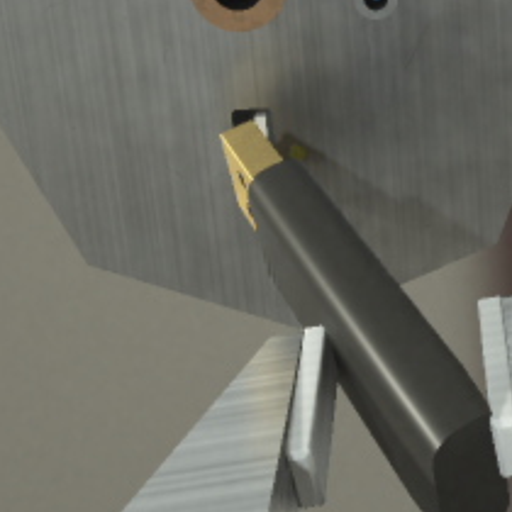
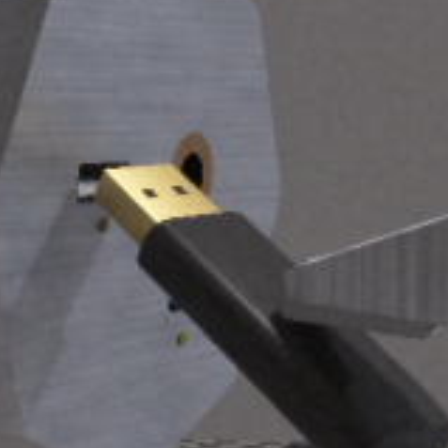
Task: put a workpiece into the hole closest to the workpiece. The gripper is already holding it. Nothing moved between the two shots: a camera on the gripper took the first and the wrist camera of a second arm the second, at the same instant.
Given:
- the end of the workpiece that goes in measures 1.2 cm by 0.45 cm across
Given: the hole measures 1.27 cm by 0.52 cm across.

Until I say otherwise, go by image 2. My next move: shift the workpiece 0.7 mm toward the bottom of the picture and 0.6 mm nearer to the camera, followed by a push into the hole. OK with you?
Not yet. Swing the workpiece's back end 31 degrees toward the top of the picture and 10 degrees further from the camera, pivoting on its tip. Roll it 7 degrees clockwise, as seen from its back end. Then make that move, and push it straight in.
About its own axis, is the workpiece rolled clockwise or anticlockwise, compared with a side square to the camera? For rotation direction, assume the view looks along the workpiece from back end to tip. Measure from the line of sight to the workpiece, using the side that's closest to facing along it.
anticlockwise
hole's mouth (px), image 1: (255, 154)
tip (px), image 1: (245, 162)
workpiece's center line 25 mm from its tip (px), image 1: (334, 288)
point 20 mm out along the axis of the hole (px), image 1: (228, 234)
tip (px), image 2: (131, 179)
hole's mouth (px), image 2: (104, 182)
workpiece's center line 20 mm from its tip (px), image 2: (229, 277)
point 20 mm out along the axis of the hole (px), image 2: (243, 198)
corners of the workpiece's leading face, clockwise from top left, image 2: (103, 168), (172, 162), (159, 191), (90, 197)
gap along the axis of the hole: 3.7 mm
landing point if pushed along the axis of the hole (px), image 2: (107, 177)
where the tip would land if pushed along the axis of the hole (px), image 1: (250, 149)
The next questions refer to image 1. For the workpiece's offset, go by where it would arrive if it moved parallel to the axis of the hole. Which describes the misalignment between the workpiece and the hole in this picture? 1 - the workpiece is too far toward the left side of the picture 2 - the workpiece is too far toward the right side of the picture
1
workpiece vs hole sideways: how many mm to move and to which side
0.9 mm, right
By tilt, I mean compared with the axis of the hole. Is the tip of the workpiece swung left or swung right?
It's swung left.
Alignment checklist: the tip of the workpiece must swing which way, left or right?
right
